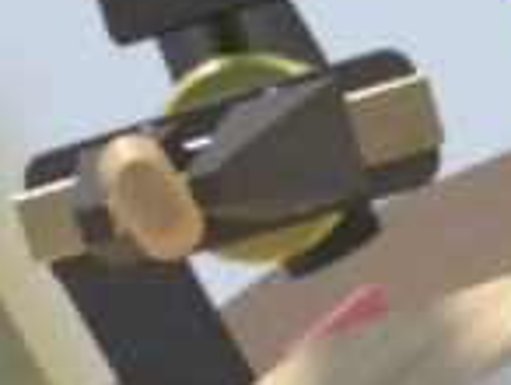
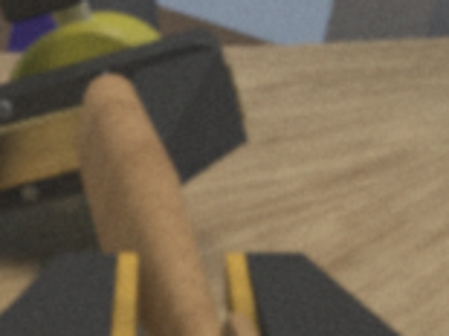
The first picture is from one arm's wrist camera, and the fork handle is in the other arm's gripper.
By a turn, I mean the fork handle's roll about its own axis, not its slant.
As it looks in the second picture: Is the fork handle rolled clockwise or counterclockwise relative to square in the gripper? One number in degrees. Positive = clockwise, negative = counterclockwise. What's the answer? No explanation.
+16
